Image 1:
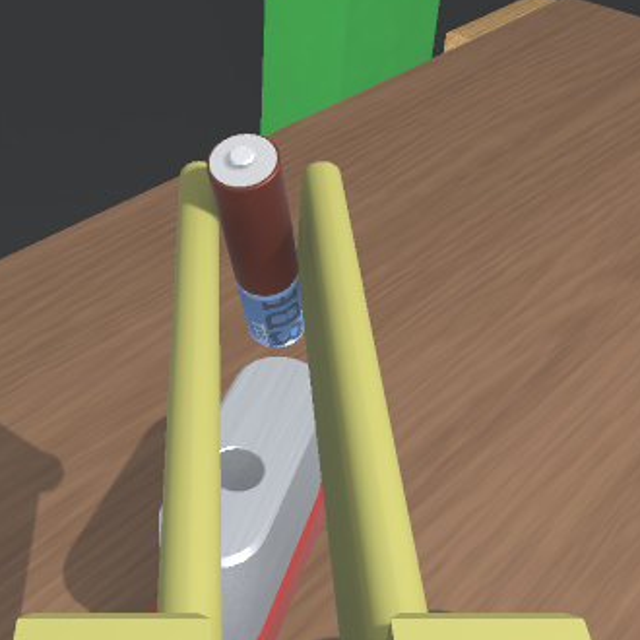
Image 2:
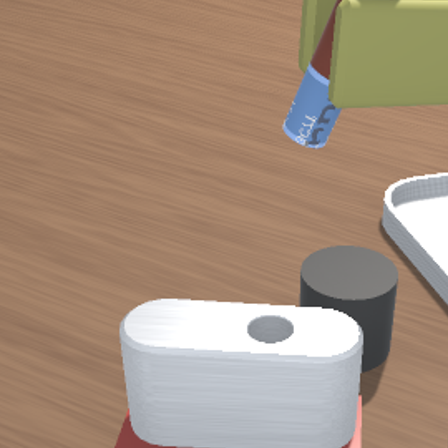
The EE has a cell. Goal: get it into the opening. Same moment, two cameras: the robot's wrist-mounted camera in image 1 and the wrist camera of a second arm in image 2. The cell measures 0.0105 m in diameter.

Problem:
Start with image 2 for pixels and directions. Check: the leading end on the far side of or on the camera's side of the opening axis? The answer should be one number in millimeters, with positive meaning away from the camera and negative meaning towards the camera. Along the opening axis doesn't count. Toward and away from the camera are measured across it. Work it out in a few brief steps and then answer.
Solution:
Image 2: leading end at (303, 135), opening at (270, 328)
Image 1: leading end at (277, 322), opening at (237, 468)
Let g be the gap along the axis, d the offset away from image 2's camera, and s the offset to the right in image 2
s ≈ 7.1 mm
In image 2 it looks 44.3 mm out along the axis: 0.79 g + 0.61 d - 0.01 s = 44.3
In image 1 it looks 6.5 mm across the axis (right is positive): 0.96 d - 0.29 s = 6.5
Solving: g = 49.3 mm, d = 8.9 mm
=> 8.9

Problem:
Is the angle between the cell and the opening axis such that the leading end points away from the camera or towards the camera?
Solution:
Away

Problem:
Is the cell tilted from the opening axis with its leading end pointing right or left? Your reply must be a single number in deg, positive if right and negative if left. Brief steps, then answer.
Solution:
Leading end at (303, 135)
10 mm back along its center line: (320, 98)
If it were straight, that would be at (304, 94)
The difference has a component of 15.5 px right
At about 4.51 px/mm, that's 15.5 / 4.51 = 3.4 mm
Its top leans asin(3.4 / 10) = 20° that way, so its leading end points left
=> -20
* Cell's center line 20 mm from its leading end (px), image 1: (263, 257)
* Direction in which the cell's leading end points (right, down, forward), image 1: [0.16, 0.63, 0.76]
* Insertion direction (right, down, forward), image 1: [0.00, 0.85, 0.53]
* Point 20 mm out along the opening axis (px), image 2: (270, 262)
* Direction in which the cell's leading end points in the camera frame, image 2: [-0.43, 0.73, 0.53]
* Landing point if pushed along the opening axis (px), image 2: (298, 308)
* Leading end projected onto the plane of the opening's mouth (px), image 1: (268, 506)
